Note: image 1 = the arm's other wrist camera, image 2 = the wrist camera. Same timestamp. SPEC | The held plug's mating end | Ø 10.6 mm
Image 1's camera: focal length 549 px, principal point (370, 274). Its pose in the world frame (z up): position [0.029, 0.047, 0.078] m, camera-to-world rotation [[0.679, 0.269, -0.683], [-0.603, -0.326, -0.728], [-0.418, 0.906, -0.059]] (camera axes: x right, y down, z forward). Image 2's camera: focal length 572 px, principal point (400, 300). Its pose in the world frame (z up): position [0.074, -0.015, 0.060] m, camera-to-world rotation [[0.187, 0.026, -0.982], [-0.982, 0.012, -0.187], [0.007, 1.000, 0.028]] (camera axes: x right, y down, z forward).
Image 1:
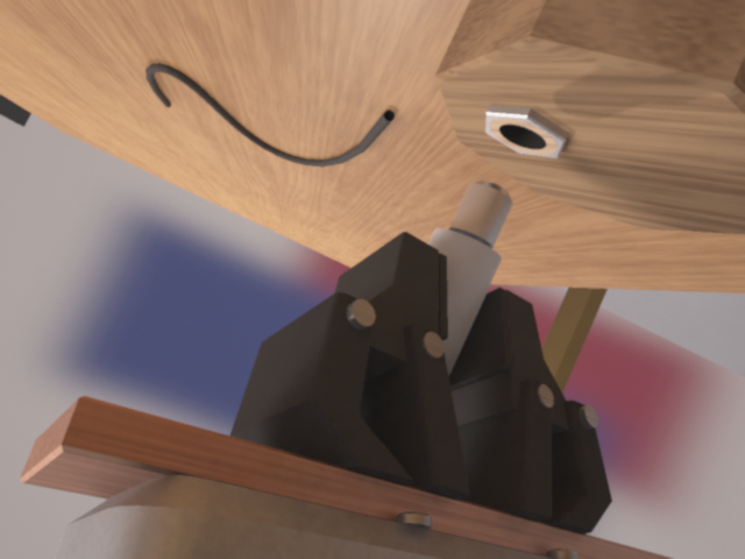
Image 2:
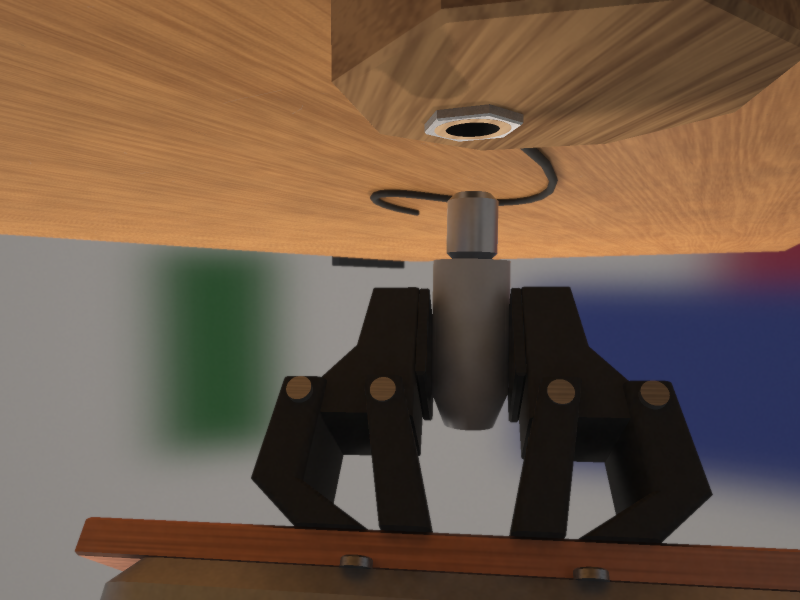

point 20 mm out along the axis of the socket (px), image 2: (472, 227)
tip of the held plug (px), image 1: (493, 188)
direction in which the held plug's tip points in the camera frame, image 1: [0.43, -0.90, 0.08]
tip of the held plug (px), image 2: (472, 194)
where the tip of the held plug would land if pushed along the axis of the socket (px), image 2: (472, 132)
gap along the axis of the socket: 1.3 cm

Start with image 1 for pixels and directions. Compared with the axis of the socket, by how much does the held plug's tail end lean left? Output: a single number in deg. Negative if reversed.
0

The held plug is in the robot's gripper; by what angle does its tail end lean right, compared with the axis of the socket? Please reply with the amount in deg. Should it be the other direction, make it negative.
0
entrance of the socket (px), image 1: (522, 137)
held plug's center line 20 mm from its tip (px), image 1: (456, 269)

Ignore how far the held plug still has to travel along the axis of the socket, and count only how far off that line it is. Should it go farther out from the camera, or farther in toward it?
Farther in toward the camera, 2 mm.

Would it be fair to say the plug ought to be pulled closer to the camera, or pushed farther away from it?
pulled
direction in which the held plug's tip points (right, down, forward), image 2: [0.02, -1.00, -0.01]
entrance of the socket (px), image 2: (472, 129)
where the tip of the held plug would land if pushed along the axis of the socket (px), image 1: (516, 137)

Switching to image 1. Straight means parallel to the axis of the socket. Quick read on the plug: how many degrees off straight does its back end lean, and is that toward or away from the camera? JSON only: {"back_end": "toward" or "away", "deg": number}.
{"back_end": "toward", "deg": 2}

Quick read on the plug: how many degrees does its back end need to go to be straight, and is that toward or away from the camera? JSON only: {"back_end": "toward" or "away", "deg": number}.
{"back_end": "away", "deg": 2}
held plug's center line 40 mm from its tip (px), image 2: (469, 384)

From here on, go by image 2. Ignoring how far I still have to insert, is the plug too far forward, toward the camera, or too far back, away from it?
It's too far back.
